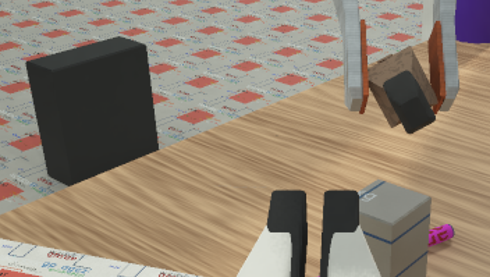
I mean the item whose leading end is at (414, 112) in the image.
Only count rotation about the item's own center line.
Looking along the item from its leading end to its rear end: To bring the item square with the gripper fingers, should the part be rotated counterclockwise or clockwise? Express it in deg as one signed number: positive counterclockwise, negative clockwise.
-30
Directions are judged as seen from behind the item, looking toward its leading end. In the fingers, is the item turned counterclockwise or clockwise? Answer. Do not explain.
clockwise
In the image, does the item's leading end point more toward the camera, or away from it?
toward
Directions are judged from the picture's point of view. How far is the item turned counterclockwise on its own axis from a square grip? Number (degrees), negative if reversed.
+30
